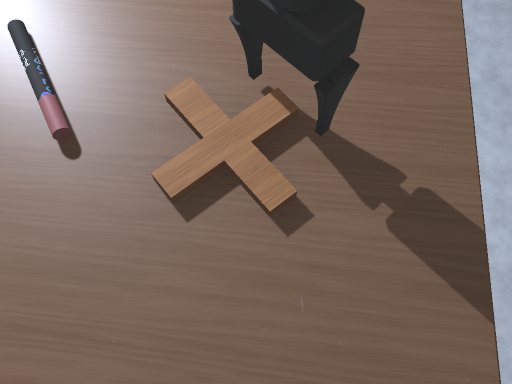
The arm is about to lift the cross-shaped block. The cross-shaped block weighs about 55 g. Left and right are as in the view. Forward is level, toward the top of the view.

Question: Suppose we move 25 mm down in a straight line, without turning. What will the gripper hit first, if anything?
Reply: The table
